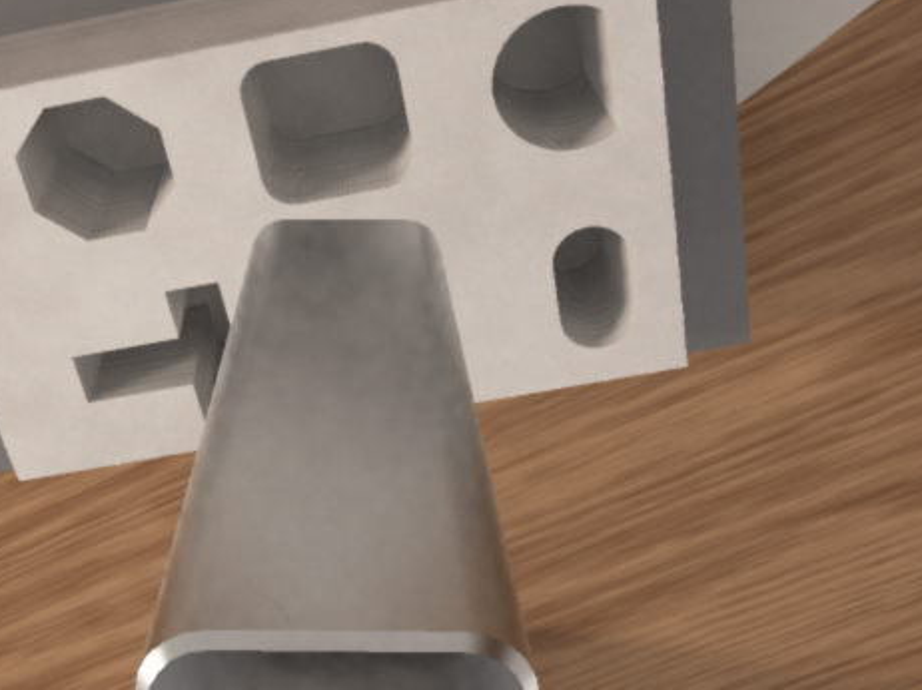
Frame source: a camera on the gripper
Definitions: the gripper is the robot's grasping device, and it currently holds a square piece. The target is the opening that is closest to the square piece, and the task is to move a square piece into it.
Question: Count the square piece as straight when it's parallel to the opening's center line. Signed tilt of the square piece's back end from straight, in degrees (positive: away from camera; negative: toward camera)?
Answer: -9.5°
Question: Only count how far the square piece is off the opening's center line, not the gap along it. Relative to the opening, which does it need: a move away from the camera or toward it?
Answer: toward
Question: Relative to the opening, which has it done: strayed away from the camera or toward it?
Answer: away
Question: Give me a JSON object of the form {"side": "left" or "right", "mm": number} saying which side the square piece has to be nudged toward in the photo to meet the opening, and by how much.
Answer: {"side": "left", "mm": 3.0}
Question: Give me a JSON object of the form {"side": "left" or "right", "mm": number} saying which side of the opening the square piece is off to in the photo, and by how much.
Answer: {"side": "right", "mm": 3.0}
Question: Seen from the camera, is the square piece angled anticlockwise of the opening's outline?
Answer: No
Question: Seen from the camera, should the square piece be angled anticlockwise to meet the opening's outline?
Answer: Yes
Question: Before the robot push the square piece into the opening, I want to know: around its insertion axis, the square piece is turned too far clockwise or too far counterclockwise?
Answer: Too far clockwise
